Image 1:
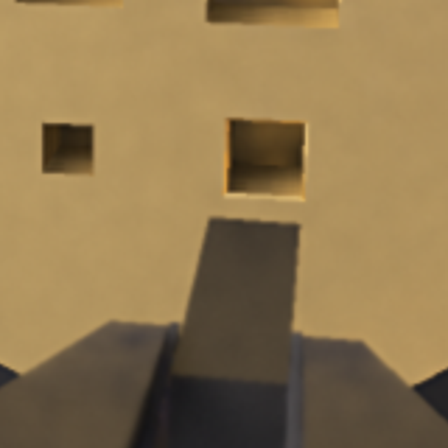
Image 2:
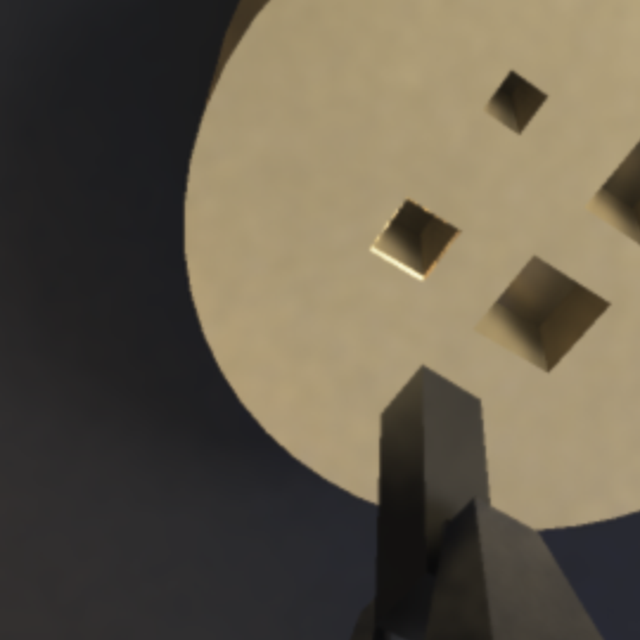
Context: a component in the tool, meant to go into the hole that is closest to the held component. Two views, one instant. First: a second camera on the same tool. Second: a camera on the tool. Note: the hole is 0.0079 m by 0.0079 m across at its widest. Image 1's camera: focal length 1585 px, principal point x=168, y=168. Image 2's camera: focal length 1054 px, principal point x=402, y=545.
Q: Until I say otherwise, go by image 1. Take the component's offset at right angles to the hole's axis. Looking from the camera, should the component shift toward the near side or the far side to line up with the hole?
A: Far side
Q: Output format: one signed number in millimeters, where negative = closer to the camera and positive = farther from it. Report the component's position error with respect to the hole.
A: -1
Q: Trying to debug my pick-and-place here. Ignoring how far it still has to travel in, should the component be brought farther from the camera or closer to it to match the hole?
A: Farther
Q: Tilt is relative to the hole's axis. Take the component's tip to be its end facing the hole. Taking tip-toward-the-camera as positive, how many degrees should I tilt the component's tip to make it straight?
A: -2 degrees
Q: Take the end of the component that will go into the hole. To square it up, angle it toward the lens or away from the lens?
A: Away from the lens
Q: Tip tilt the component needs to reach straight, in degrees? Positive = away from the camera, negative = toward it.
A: +2°
